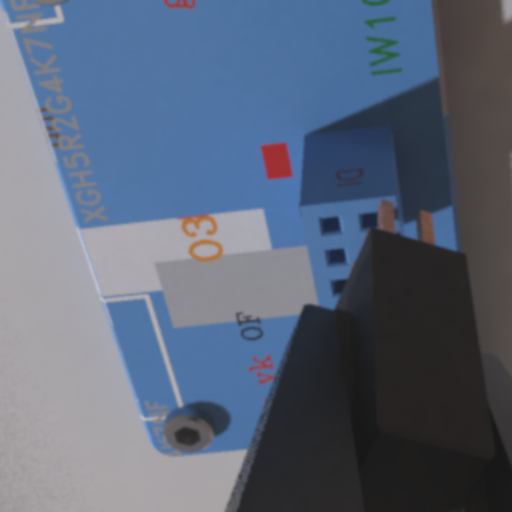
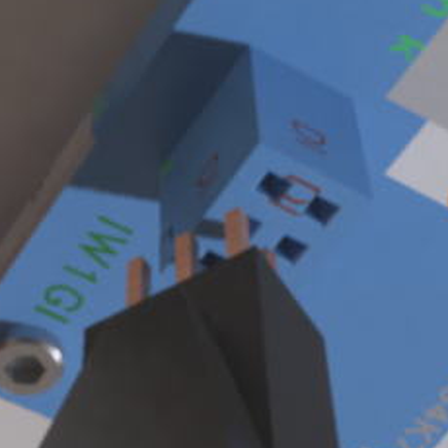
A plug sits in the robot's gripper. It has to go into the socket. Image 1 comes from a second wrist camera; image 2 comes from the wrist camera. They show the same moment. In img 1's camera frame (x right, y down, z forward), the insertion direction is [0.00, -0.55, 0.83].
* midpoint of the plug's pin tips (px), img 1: [390, 242]
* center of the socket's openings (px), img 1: [356, 255]
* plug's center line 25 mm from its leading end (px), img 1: [402, 462]
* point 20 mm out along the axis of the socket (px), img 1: [357, 418]
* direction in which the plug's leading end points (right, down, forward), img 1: [0.00, -0.55, 0.83]
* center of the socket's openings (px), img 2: [264, 238]
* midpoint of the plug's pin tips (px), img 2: [201, 259]
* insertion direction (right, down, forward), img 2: [0.00, -0.55, 0.83]
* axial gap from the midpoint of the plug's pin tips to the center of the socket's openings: 0.002 m
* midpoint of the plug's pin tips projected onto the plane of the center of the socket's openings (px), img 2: [201, 242]
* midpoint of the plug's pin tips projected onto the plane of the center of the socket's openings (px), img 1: [389, 230]
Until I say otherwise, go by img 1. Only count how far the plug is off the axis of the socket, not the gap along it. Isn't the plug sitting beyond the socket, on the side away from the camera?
No
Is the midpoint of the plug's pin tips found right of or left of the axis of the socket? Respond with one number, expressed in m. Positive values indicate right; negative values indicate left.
0.003
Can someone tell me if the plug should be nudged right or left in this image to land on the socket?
It should be nudged left.
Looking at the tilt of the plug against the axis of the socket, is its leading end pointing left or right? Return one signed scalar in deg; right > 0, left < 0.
0
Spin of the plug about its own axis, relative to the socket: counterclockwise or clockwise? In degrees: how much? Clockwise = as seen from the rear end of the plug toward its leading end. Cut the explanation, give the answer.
clockwise, 27°
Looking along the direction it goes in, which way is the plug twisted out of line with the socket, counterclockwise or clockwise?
It's twisted 27° clockwise out of line.
